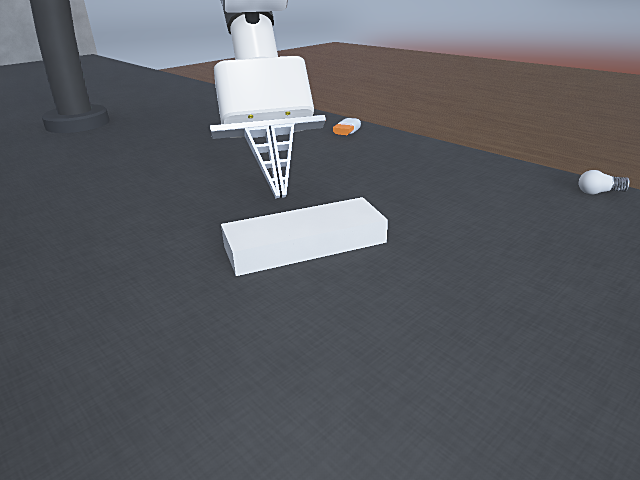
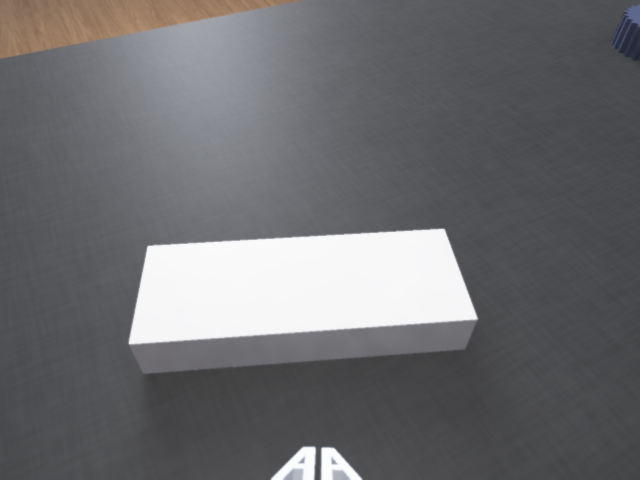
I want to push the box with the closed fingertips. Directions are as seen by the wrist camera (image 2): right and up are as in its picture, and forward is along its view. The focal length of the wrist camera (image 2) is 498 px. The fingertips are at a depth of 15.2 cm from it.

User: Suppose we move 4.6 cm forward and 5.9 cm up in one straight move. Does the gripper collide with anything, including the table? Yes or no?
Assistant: Yes
